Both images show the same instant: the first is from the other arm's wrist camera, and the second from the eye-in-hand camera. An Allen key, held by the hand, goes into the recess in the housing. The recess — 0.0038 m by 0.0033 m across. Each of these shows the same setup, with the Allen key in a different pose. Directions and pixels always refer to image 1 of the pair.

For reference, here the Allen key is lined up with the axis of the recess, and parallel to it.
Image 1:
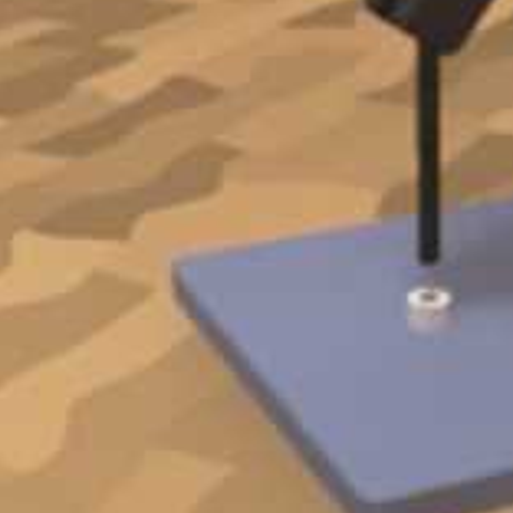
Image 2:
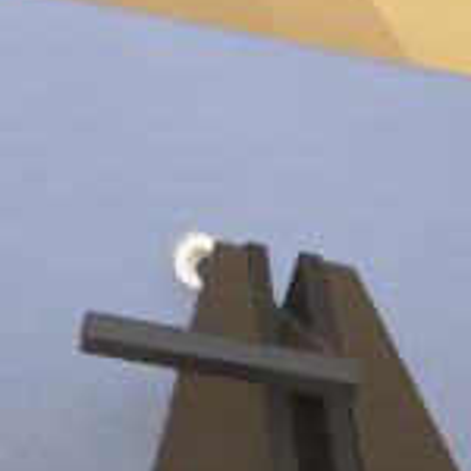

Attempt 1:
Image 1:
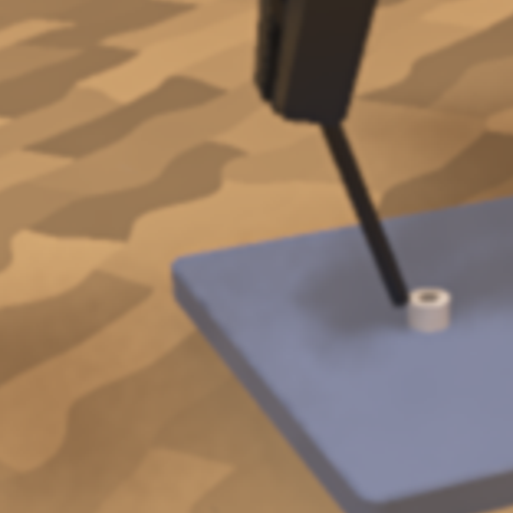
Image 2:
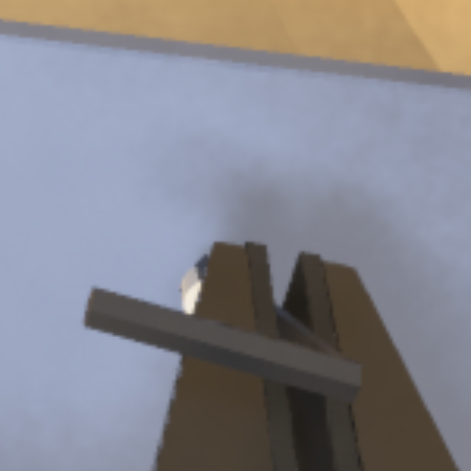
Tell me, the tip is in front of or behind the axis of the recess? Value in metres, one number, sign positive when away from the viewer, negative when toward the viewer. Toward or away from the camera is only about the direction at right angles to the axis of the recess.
-0.0030
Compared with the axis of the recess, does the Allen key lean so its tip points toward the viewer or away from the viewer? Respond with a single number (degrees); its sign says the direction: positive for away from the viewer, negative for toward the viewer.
6
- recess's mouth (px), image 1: (428, 297)
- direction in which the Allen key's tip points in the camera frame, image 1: [0.33, 0.69, 0.64]

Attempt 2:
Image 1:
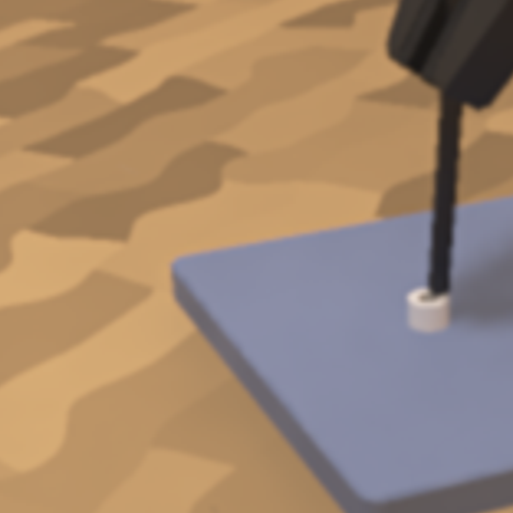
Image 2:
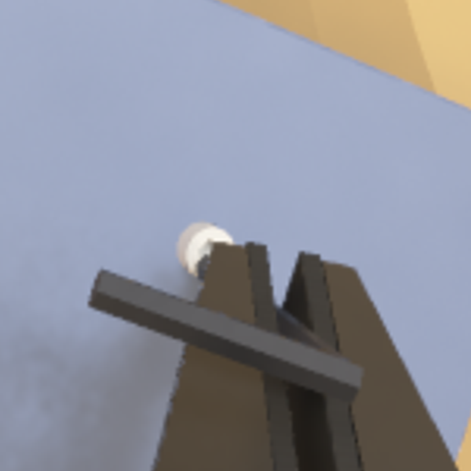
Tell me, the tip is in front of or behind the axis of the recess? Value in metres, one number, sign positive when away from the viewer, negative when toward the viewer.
0.0006
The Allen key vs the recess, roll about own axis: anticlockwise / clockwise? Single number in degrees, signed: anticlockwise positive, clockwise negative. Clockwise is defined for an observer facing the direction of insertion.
2
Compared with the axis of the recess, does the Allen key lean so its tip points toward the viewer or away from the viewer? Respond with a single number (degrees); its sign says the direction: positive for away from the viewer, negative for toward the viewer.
8
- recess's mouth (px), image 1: (428, 297)
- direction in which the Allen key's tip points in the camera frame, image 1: [-0.05, 0.72, 0.70]

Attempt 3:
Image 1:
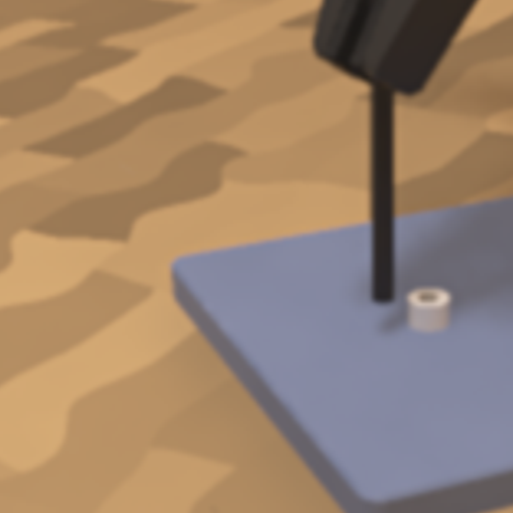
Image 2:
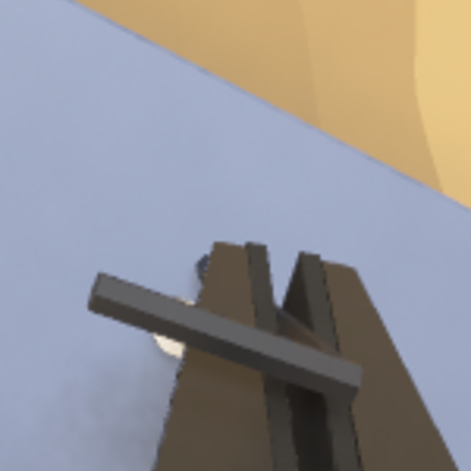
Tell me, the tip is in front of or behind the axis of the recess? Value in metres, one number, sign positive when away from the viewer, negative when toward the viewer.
-0.0034
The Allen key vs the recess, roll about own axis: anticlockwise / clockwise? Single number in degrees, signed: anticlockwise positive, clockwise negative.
8
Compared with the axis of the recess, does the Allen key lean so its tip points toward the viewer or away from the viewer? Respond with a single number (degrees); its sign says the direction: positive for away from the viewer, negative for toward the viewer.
-1
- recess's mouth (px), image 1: (428, 297)
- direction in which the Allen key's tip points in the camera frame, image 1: [0.00, 0.82, 0.57]

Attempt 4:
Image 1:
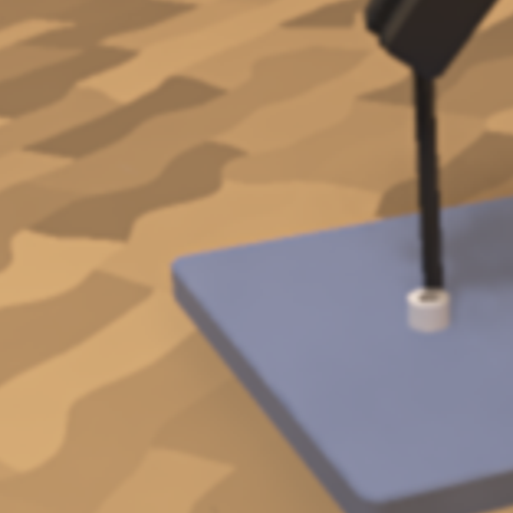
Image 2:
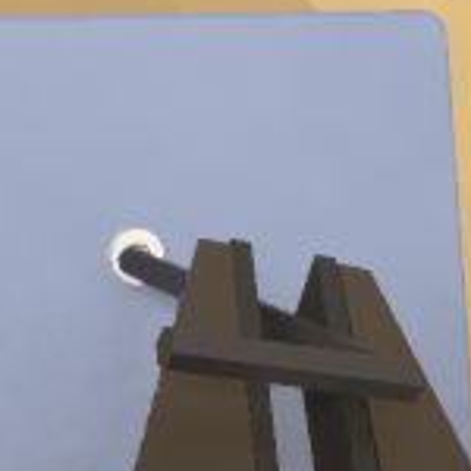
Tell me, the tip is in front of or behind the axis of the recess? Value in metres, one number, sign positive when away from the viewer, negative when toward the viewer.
-0.0012
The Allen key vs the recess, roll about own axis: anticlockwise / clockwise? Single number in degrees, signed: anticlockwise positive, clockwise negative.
-12
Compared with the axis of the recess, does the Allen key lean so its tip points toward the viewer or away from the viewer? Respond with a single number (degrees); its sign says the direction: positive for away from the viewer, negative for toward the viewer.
-15
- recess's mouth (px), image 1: (428, 297)
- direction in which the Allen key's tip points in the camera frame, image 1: [0.05, 0.93, 0.37]
